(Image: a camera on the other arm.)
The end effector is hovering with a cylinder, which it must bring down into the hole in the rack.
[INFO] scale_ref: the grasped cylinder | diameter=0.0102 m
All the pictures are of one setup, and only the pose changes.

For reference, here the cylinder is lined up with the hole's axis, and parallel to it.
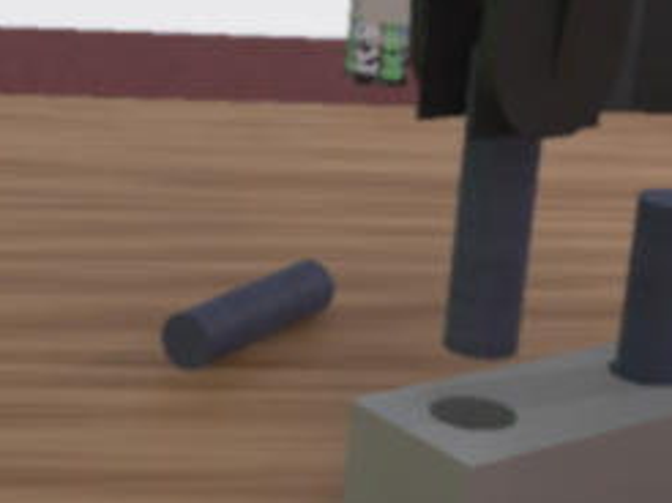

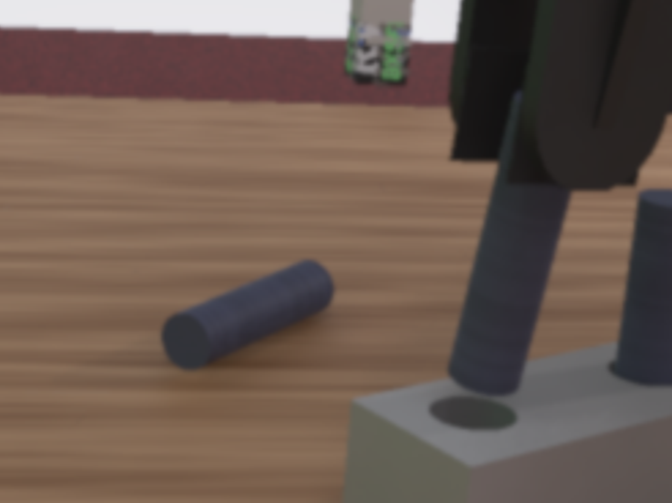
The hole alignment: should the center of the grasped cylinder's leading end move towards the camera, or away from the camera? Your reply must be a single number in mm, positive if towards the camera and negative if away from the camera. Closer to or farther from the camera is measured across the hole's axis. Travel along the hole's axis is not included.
2.1

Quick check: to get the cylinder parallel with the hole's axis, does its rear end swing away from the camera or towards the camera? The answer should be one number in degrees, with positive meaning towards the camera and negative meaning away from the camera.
-7

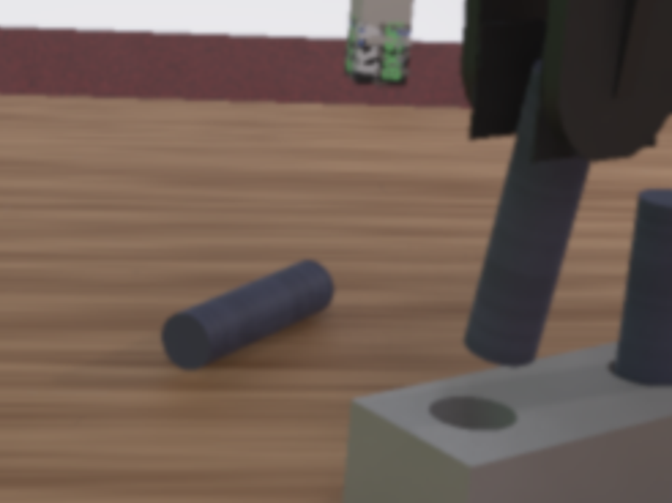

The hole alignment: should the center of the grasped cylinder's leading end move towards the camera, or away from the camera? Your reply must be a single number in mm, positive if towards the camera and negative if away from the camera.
2.9

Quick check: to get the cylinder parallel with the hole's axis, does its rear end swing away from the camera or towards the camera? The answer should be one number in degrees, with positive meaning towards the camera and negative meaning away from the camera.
-8

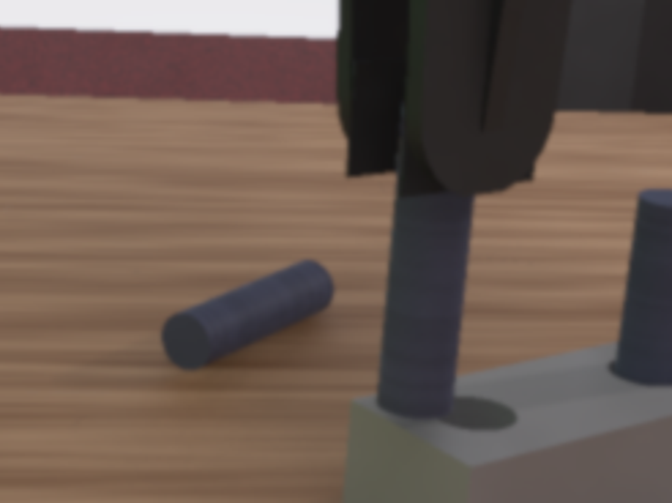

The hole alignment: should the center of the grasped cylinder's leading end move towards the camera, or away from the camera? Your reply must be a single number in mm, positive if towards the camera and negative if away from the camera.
-8.2

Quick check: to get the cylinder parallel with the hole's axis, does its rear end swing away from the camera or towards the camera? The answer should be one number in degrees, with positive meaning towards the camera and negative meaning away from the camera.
0

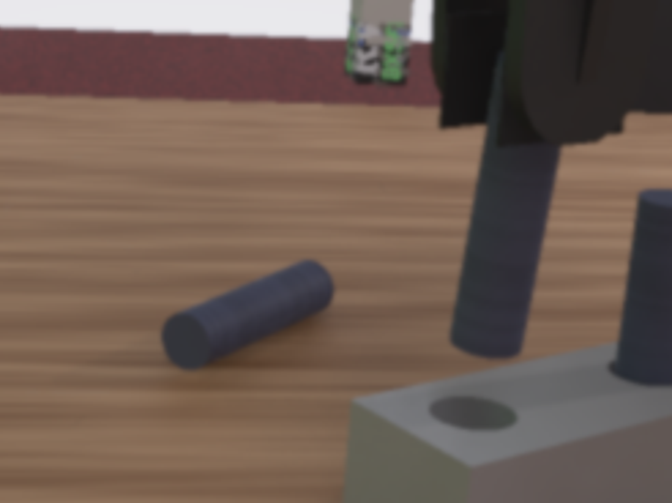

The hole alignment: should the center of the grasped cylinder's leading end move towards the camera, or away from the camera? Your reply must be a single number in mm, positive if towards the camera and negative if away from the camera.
4.1

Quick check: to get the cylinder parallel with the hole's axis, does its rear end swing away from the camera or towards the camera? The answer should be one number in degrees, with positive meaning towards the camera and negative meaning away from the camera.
-5

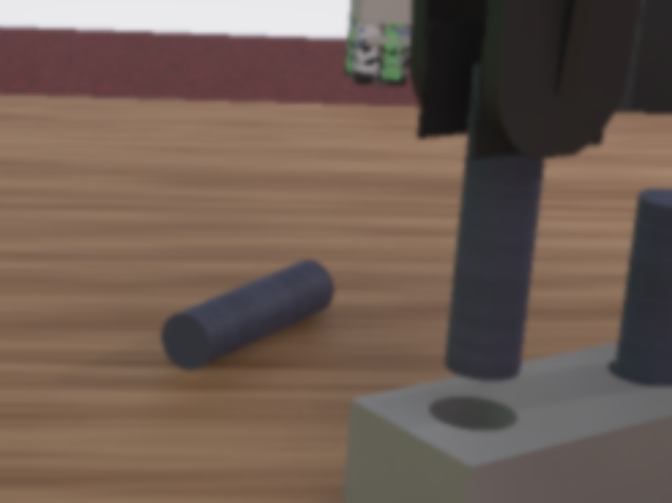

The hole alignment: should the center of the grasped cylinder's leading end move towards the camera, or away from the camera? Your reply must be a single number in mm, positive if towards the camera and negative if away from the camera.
-3.9

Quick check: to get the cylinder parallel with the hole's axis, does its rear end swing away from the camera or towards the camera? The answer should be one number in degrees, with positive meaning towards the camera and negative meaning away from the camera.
0
